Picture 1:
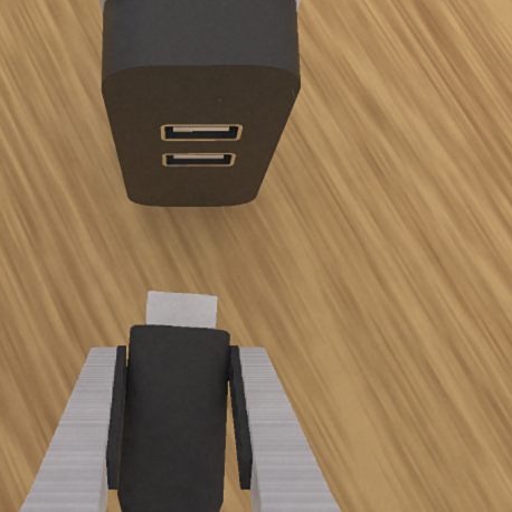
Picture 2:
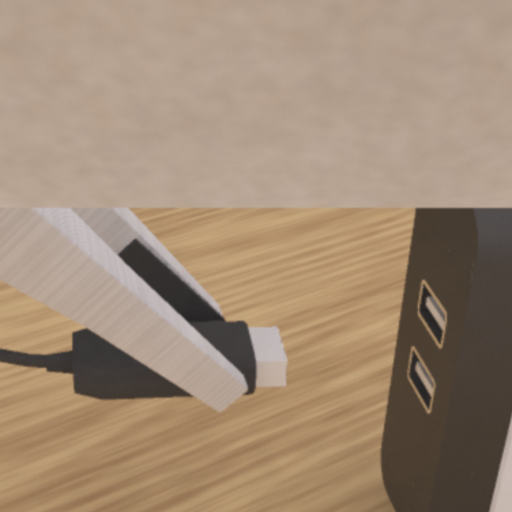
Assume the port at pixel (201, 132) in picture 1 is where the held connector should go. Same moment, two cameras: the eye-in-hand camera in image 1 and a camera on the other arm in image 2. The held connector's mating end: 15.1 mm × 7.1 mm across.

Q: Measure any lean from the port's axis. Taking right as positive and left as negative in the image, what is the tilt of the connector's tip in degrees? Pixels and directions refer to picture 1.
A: 4°

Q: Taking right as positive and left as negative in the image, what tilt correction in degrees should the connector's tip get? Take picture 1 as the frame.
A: -4°

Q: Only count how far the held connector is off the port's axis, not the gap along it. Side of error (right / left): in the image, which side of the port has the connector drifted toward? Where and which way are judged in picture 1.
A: Left

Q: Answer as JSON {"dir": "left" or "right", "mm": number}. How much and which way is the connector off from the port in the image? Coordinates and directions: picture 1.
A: {"dir": "left", "mm": 4.4}

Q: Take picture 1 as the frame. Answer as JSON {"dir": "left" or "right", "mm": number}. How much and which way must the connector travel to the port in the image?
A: {"dir": "right", "mm": 4.4}

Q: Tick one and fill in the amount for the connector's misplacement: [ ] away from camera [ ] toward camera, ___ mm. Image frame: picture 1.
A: Away from camera, 11.3 mm

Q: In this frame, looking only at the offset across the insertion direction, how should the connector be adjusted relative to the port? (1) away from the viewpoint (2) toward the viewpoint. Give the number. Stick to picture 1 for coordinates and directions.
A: 2

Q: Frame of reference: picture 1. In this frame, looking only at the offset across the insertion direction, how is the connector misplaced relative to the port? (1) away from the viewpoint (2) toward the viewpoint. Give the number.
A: 1
